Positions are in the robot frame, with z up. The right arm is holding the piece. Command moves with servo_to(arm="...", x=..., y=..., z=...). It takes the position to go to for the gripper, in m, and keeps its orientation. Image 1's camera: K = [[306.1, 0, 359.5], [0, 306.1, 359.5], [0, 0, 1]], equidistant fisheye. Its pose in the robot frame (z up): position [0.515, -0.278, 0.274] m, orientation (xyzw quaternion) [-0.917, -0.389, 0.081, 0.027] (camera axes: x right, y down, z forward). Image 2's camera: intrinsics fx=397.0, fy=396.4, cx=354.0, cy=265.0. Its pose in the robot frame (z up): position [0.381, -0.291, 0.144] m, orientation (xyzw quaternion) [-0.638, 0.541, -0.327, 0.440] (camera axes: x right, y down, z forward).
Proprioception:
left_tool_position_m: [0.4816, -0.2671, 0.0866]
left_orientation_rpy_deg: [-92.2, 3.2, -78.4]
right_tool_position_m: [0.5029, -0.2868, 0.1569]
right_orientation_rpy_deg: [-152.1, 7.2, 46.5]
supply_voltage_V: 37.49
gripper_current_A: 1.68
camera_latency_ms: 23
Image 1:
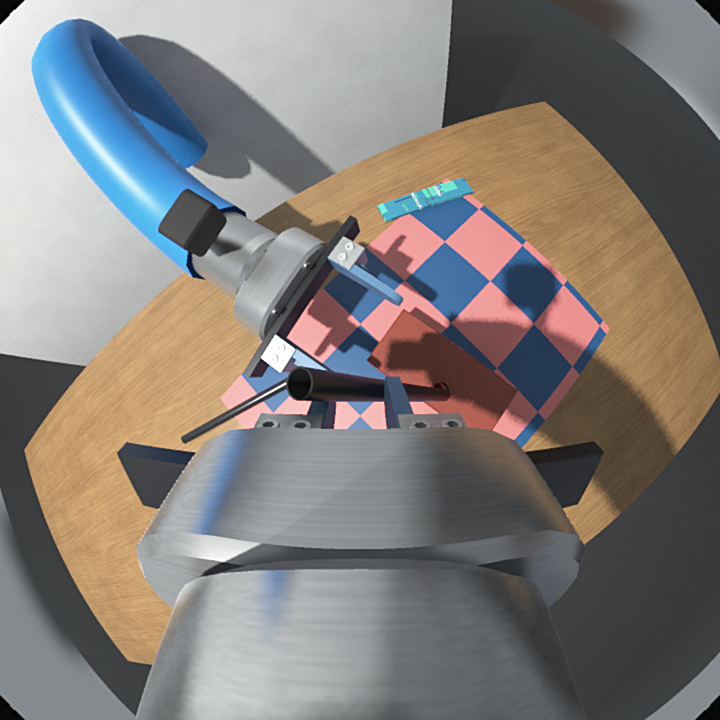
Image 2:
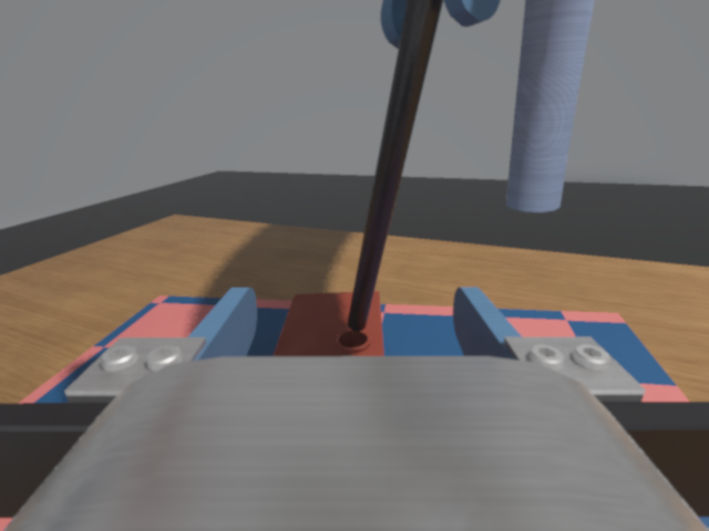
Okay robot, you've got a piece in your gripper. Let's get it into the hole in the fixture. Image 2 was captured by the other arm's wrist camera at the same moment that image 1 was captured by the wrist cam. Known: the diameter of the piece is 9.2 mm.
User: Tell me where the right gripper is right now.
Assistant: [0.5029, -0.2868, 0.1569]
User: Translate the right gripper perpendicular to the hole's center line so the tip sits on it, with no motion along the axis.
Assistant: servo_to(arm="right", x=0.4991, y=-0.2856, z=0.1569)
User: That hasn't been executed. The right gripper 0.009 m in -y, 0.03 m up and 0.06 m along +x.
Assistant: servo_to(arm="right", x=0.5629, y=-0.2958, z=0.1869)
